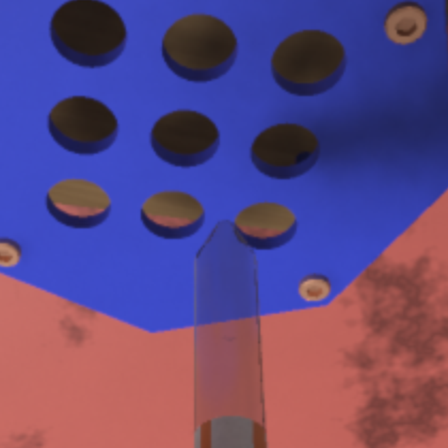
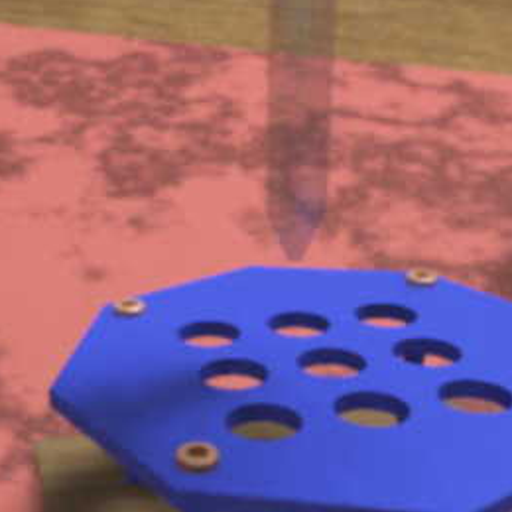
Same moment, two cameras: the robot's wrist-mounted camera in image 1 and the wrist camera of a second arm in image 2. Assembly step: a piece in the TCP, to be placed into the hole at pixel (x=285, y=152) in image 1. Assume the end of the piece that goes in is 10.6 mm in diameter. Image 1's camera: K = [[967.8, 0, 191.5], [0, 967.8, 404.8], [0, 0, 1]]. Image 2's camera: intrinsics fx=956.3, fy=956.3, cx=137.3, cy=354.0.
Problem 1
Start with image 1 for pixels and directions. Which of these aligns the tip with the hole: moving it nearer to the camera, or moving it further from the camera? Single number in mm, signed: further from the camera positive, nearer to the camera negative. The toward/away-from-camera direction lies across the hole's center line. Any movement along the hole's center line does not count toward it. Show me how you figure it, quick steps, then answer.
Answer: Image 1: tip at [224, 225], hole at [285, 152]
Image 2: tip at [294, 259], hole at [233, 372]
Let g be the gap along the axis, d the offset away from image 1's camera, and s the offset to the right in image 1
s ≈ -11.4 mm
In image 1 it looks 11.6 mm out along the axis: 0.62 g + 0.78 d + 0.04 s = 11.6
In image 2 it looks 20.6 mm out along the axis: 0.9 g + 0.39 d - 0.2 s = 20.6
Solving: g = 20.8 mm, d = -1.1 mm
Final answer: 1.1

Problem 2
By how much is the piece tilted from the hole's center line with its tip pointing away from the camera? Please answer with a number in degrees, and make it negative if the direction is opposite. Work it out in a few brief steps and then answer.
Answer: If it were straight, the piece would be seen about 42° from end-on
It's seen about 41° from end-on
Its rear end leans 42 - 41 = 1° nearer to the camera, so its tip points further from the camera
Final answer: 1

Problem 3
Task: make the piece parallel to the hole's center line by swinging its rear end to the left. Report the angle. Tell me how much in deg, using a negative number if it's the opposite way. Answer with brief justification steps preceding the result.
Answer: Tip at [224, 225]
30 mm back along its center line: [227, 352]
If it were straight, that would be at [224, 356]
The difference has a component of 4.0 px to the right
At about 6.37 px/mm, that's 4.0 / 6.37 = 0.6 mm
Its rear end leans asin(0.6 / 30) = 1° that way, so its tip points to the left
Final answer: 1

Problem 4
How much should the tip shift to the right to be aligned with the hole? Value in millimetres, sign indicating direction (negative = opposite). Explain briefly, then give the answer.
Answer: Tip at [224, 225], hole at [285, 152]
Gap along the axis ≈ 20.9 mm
Pushed straight in, it lands at [224, 149]
Its miss has a component of 60.3 px to the left
Scale that way ≈ 5.3 px/mm
Offset = 60.3 / 5.3 = 11.4 mm
Final answer: 11.4
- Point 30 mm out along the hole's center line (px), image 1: [291, 264]
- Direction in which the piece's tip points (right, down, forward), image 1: [0.00, -0.78, 0.62]
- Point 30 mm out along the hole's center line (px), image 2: [234, 216]
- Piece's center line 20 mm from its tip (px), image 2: [297, 148]
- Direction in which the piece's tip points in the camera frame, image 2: [0.04, 0.89, 0.45]
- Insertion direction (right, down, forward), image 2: [0.03, 0.91, 0.42]
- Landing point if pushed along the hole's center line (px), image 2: [290, 363]

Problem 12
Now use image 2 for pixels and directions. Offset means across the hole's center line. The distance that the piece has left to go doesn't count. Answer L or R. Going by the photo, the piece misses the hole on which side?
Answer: R

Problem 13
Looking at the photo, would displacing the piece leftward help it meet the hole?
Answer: Yes

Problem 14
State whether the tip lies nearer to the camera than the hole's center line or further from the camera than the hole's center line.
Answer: Further

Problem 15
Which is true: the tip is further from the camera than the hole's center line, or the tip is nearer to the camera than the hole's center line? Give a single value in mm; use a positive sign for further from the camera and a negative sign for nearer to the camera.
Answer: 4.5
